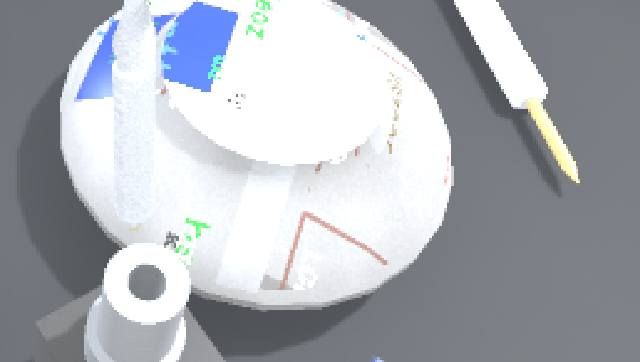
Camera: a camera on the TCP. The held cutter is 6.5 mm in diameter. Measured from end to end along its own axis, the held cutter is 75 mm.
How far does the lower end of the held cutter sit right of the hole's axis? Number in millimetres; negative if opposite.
-4.8

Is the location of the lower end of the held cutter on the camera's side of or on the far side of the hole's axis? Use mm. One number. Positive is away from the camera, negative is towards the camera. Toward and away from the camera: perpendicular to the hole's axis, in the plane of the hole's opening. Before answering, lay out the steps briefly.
Lower end at (133, 211), hole at (147, 282)
Gap along the axis ≈ 14.5 mm
Pushed straight in, it lands at (126, 252)
Its miss has a component of 24.3 px away from the camera
Scale that way ≈ 4.97 px/mm
Offset = 24.3 / 4.97 = 4.9 mm
Final answer: 4.9

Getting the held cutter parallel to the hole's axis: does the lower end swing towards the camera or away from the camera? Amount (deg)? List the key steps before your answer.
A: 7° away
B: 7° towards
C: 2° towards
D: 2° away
Lower end at (133, 211)
30 mm back along its center line: (133, 82)
If it were straight, that would be at (153, 105)
The difference has a component of 20.6 px away from the camera
At about 5.25 px/mm, that's 20.6 / 5.25 = 3.9 mm
Its upper end leans asin(3.9 / 30) = 7° that way, so its lower end points towards the camera
Final answer: A

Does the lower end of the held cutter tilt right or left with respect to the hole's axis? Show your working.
Lower end at (133, 211)
30 mm back along its center line: (133, 82)
If it were straight, that would be at (153, 105)
The difference has a component of 24.5 px left
At about 6.71 px/mm, that's 24.5 / 6.71 = 3.7 mm
Its upper end leans asin(3.7 / 30) = 7° that way, so its lower end points right
Final answer: Right

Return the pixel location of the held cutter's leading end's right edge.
(148, 213)

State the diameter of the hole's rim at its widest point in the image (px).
40

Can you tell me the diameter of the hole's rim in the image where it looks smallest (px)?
36

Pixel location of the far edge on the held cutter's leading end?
(136, 200)

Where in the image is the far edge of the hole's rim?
(150, 264)

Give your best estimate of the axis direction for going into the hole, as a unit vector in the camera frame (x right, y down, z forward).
[-0.10, 0.65, 0.75]

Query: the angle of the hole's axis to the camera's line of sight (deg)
27

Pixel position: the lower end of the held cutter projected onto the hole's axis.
(156, 242)

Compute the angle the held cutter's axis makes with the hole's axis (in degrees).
10
